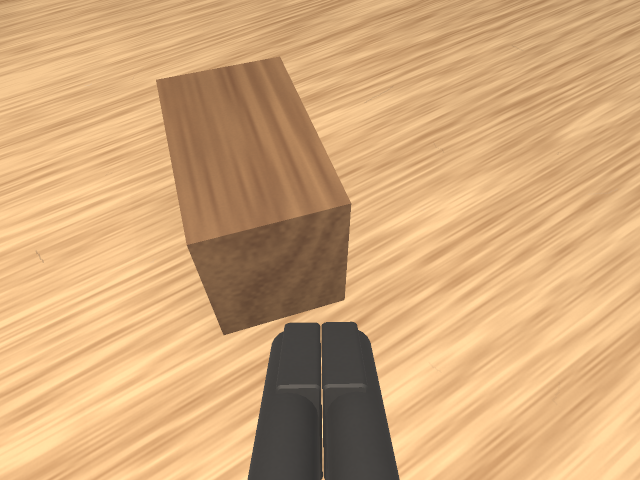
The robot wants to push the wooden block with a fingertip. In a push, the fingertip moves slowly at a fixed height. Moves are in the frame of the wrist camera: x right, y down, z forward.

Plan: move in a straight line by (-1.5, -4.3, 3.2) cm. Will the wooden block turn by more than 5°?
No.
